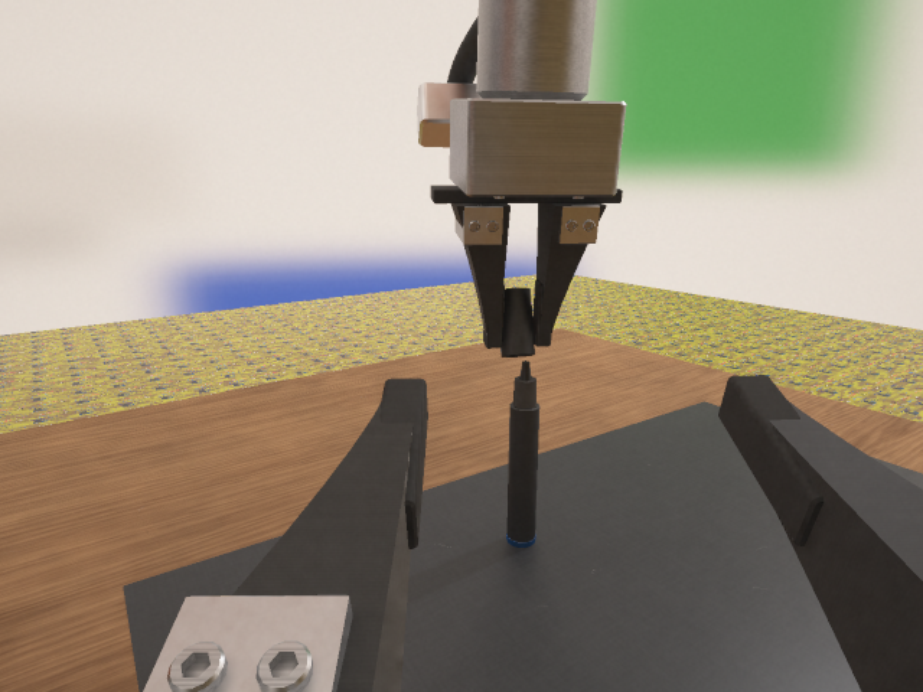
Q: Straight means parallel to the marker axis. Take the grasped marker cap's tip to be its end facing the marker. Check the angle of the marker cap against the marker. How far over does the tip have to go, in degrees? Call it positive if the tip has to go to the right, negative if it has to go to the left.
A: -5°
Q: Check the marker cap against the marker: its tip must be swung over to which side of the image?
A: Left
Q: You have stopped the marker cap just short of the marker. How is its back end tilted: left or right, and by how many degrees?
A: Left, 5°
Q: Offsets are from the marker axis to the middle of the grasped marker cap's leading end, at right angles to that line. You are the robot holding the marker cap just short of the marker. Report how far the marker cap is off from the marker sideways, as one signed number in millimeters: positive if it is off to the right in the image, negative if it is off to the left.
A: -4 mm
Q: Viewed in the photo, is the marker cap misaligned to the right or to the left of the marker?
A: Left
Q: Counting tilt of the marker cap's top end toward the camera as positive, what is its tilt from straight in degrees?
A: -20°
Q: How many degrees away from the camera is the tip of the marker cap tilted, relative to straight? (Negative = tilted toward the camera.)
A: -20°
